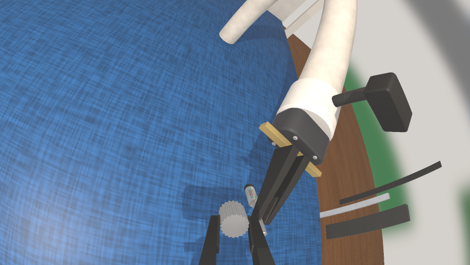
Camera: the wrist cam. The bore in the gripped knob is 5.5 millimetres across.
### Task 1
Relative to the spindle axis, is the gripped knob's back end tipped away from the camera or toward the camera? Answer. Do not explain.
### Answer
Toward
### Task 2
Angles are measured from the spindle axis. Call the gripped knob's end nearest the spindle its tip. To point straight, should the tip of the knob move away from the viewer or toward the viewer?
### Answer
toward
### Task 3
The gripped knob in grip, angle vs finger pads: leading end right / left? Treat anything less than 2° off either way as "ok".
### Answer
Left
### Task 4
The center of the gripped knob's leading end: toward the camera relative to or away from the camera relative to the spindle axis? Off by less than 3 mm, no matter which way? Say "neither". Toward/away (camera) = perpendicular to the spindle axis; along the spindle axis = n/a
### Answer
Toward
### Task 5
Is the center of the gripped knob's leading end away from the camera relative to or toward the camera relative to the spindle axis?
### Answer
Toward
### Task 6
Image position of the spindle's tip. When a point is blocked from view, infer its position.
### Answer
[264, 234]
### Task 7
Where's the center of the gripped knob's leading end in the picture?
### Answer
[231, 211]
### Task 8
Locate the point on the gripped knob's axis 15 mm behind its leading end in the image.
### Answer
[234, 222]
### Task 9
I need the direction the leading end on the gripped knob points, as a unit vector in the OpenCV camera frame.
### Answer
[-0.13, -0.13, 0.98]
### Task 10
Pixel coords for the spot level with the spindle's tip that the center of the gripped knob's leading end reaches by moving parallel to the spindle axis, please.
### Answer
[231, 210]
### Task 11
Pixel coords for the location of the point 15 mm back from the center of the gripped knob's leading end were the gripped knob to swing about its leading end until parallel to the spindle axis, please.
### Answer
[233, 224]
